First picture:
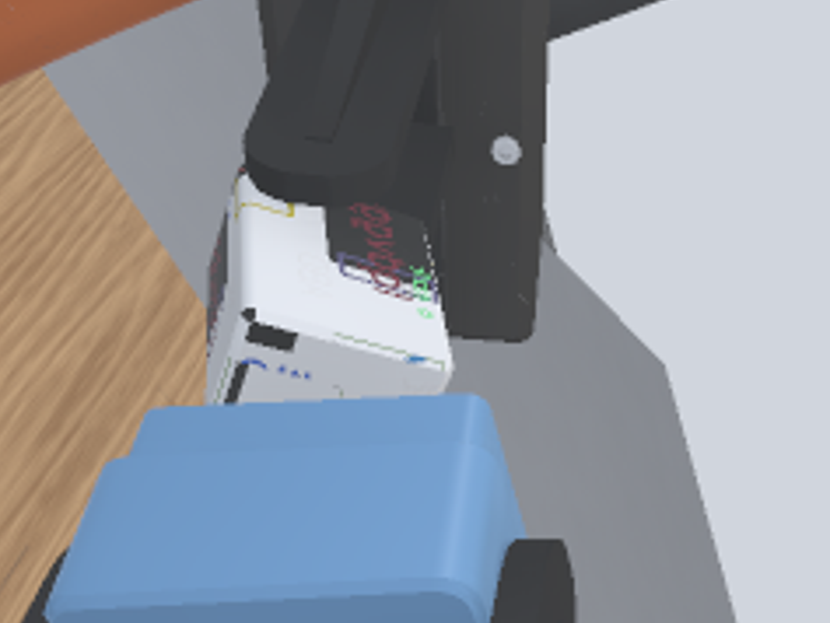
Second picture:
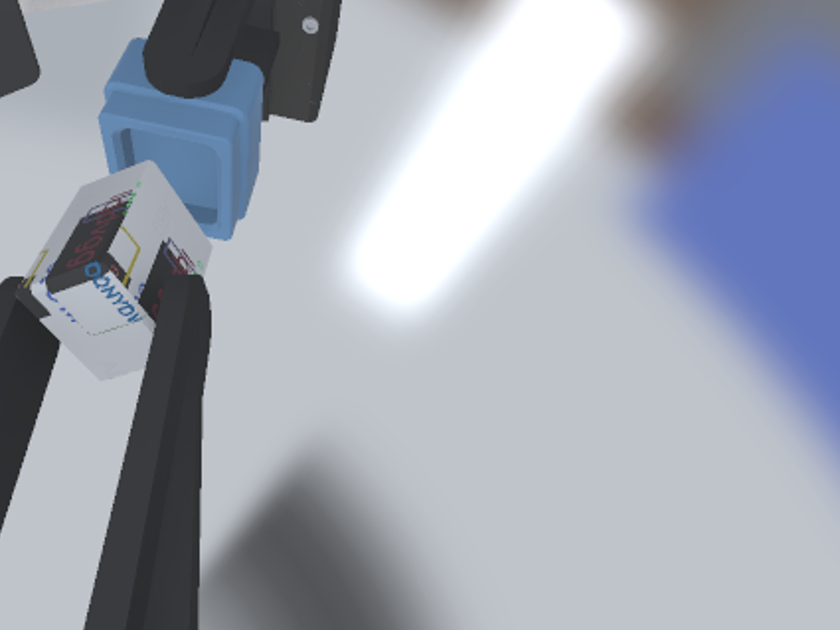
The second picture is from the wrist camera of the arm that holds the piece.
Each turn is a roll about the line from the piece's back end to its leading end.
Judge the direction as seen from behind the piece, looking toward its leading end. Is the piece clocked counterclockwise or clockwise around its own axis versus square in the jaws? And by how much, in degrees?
21° counterclockwise

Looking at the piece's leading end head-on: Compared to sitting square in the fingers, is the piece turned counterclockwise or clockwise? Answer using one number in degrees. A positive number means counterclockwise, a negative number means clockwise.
-21

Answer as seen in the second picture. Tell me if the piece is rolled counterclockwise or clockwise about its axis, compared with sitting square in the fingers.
Counterclockwise

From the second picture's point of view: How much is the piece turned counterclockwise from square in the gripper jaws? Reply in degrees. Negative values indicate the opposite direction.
+21
